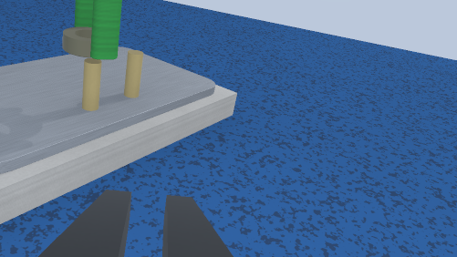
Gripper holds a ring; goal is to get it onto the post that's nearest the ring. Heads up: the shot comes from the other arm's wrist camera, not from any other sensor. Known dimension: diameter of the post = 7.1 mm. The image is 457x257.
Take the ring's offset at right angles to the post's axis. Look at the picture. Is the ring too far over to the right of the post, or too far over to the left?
left
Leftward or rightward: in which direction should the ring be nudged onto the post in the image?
Rightward
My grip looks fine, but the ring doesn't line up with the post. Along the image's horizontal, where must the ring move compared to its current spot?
To the right of it.
